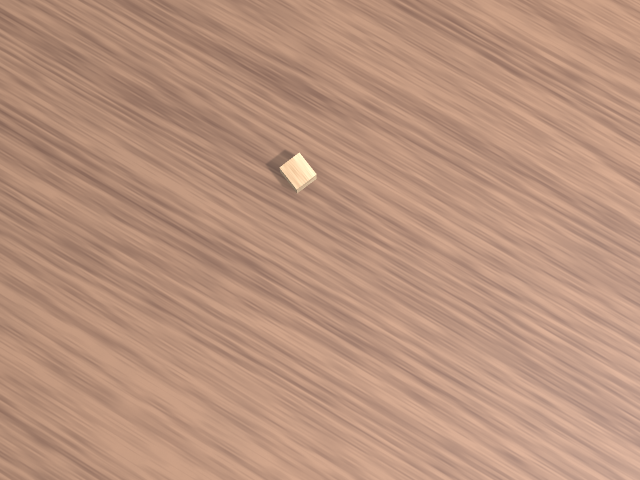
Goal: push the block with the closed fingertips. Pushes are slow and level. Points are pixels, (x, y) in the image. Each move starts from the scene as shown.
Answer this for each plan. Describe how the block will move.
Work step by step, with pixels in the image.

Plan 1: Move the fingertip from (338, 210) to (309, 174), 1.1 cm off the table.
Center of mass: (298, 173)
Looking along the push, its line passes 0.6 cm right of the center of mass.
Pushing on the right turns it counterclockwise.
Answer: It slides, and turns counterclockwise by about 20° (seen from above).

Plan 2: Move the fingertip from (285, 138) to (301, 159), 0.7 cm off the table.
Center of mass: (298, 173)
Looking along the push, its line passes 1.0 cm left of the center of mass.
Pushing on the left turns it clockwise.
Answer: It slides, and turns clockwise by about 25° (seen from above).

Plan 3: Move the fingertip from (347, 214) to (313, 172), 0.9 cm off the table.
Center of mass: (298, 173)
Looking along the push, its line passes 1.0 cm right of the center of mass.
Pushing on the right turns it counterclockwise.
Answer: It slides, and turns counterclockwise by about 20° (seen from above).
